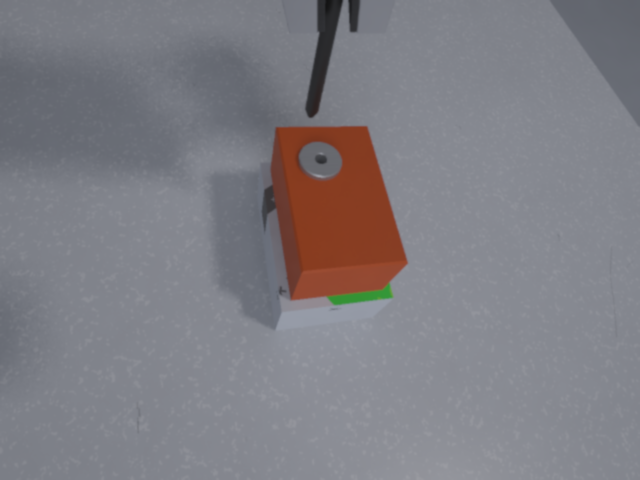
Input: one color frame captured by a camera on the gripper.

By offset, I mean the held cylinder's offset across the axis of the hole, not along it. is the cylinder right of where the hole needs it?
no
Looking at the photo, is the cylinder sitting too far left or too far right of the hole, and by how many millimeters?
Too far left, 7 mm
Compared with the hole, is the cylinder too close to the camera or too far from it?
Too close
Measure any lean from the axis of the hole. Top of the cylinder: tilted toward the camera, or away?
Away
